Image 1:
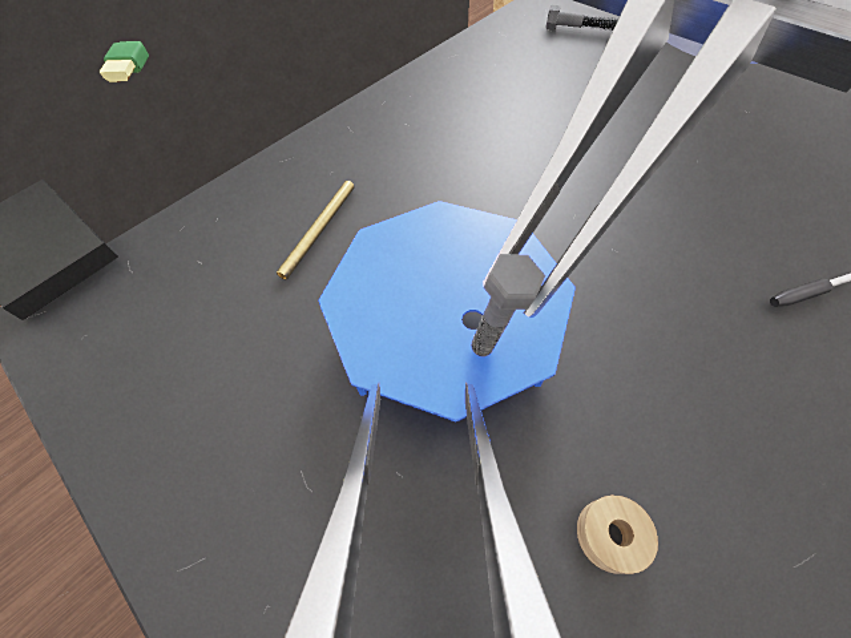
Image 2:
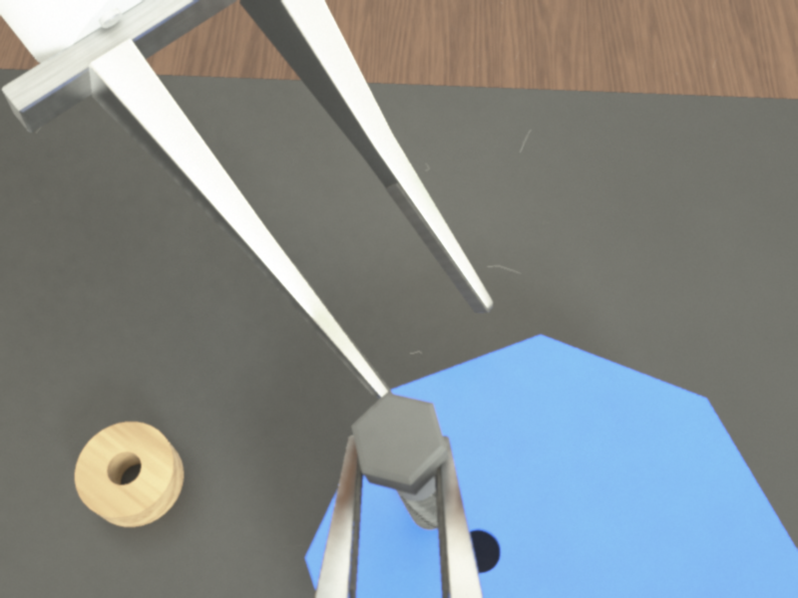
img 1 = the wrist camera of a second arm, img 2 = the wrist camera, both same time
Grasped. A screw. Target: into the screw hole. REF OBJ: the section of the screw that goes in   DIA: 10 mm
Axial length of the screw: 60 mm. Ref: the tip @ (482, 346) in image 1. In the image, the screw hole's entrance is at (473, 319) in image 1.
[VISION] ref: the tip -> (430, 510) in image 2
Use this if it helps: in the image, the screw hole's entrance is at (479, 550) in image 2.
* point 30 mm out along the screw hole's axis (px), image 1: (478, 281)
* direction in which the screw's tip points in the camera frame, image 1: [-0.06, 0.44, 0.90]
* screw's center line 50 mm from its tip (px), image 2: (404, 451)
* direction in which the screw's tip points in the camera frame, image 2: [0.13, 0.45, 0.88]
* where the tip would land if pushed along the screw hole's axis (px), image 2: (429, 512)
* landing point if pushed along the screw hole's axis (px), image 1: (481, 348)
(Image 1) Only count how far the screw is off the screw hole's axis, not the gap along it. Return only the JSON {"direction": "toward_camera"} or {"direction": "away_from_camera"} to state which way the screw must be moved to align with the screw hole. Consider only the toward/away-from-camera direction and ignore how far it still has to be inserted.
{"direction": "away_from_camera"}
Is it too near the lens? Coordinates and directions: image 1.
Yes
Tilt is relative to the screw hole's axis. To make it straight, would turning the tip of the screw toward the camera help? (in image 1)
Yes
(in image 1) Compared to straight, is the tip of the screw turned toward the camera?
No
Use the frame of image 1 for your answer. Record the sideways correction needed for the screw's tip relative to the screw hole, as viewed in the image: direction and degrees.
Right, 6°
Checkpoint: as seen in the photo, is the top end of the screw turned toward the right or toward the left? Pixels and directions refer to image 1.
right
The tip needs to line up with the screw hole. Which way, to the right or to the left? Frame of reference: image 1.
left
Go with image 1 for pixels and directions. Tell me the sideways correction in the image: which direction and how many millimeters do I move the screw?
Left, 5.4 mm
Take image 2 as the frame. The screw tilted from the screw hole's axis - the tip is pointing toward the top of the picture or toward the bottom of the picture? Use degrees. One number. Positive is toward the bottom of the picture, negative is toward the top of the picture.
0
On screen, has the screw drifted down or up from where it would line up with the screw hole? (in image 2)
Up
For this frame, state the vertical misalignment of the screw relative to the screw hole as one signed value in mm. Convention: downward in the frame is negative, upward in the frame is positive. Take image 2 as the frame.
+9.1 mm
